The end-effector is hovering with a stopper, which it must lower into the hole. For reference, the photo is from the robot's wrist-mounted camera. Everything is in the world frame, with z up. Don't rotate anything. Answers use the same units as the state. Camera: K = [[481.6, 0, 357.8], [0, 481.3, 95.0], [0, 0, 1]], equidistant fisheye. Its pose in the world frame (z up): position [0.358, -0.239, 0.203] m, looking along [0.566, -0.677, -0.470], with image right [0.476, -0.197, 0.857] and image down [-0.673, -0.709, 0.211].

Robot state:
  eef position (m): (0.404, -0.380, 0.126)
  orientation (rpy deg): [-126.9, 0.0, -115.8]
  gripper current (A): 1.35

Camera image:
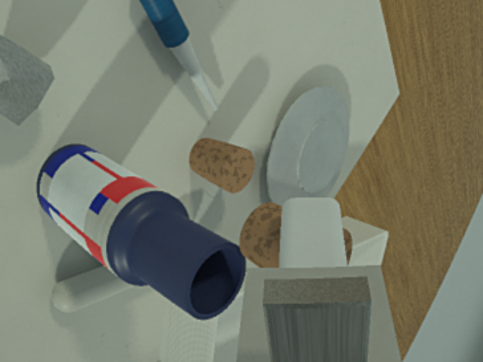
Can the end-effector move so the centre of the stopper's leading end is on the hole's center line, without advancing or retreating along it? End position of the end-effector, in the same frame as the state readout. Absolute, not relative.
(0.379, -0.378, 0.126)
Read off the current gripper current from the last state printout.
1.35 A
